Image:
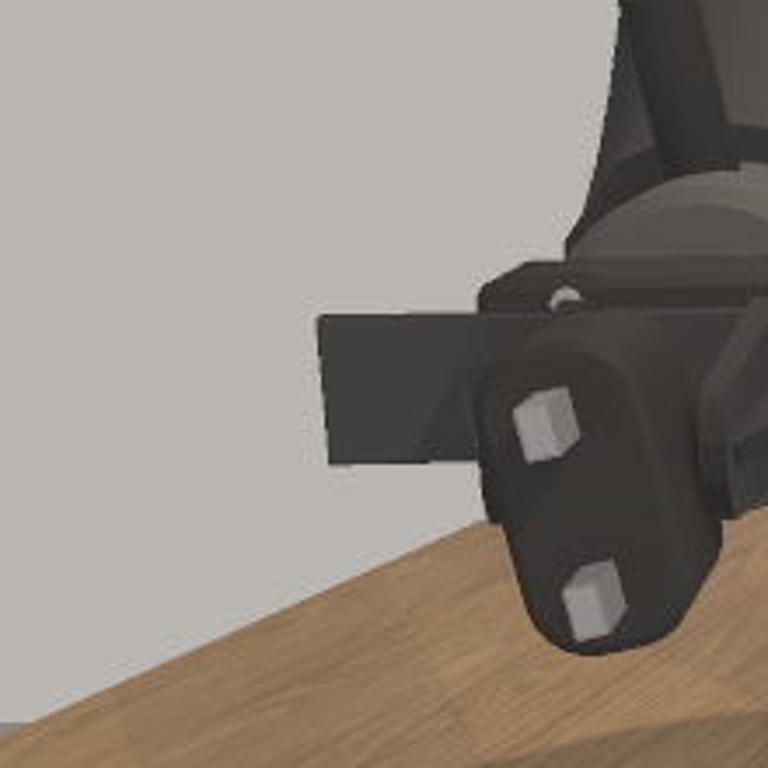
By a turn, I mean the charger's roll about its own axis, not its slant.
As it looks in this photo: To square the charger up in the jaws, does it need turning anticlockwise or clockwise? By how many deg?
clockwise, 11°

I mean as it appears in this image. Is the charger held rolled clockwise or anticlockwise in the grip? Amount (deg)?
anticlockwise, 11°

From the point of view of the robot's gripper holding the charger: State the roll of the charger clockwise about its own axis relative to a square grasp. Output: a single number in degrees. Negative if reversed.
+11
